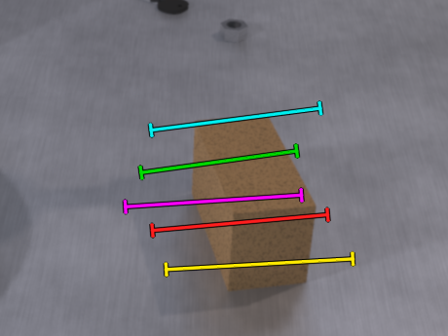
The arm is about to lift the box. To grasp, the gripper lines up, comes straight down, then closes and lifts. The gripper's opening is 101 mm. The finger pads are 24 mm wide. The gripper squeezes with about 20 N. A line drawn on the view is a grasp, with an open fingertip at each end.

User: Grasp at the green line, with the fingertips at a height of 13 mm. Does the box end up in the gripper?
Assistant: No
